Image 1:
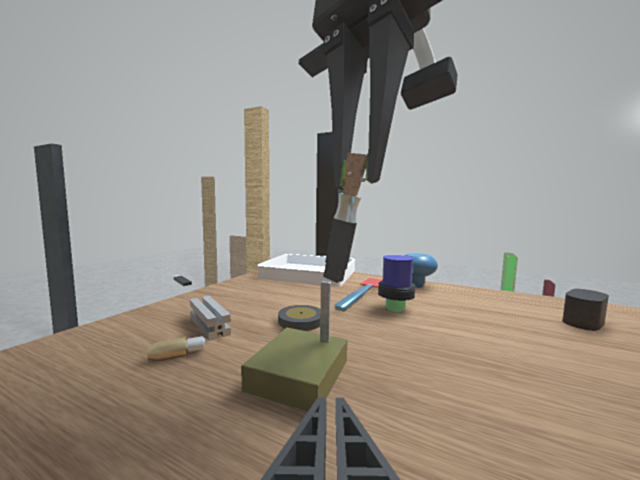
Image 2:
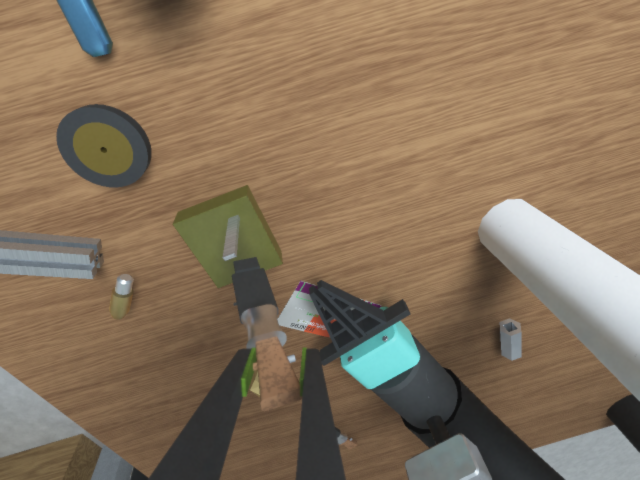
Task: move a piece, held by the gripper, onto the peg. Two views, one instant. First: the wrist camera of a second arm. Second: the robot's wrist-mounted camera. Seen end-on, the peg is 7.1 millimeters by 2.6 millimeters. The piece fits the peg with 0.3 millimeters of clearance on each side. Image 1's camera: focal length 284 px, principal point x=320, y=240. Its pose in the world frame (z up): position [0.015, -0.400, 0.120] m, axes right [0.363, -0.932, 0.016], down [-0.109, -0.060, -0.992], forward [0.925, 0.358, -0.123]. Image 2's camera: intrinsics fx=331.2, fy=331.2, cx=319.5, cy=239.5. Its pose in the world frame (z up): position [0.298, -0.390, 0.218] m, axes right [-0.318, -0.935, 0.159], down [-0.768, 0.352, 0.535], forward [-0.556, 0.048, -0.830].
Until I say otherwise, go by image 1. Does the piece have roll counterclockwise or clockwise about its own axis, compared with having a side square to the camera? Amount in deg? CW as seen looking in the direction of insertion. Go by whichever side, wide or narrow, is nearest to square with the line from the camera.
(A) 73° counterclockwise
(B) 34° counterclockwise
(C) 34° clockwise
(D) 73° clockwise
C
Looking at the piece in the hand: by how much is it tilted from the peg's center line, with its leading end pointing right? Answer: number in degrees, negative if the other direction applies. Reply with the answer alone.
-10
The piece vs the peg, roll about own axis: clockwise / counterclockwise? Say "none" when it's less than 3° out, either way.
clockwise
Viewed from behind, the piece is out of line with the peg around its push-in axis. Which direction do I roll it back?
Counterclockwise
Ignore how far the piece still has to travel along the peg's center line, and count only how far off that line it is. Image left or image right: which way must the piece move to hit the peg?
Image left
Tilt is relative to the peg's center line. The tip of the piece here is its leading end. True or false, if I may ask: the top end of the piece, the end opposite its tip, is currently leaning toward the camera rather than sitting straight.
True
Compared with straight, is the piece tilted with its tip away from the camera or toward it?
It's tilted with its tip away from the camera.
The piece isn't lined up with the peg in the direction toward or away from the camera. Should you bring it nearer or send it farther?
Farther
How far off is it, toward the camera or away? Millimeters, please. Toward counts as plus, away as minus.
+8 mm
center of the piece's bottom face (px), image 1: x=333, y=279
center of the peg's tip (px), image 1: x=325, y=281
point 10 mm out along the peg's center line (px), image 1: x=326, y=268
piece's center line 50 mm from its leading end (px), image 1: x=347, y=208
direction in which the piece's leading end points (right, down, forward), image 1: [-0.18, 0.96, 0.19]
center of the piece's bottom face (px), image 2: x=245, y=265
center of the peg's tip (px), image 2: x=229, y=257
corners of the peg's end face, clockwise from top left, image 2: x=224, y=258, x=233, y=255, x=234, y=257, x=225, y=260
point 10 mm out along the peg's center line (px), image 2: x=228, y=269
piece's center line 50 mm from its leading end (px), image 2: x=262, y=327
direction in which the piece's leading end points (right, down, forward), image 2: [-0.33, -0.46, 0.82]
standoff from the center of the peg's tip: 4 mm
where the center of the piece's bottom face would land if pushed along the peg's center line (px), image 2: x=246, y=260
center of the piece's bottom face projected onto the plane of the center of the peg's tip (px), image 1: x=332, y=284
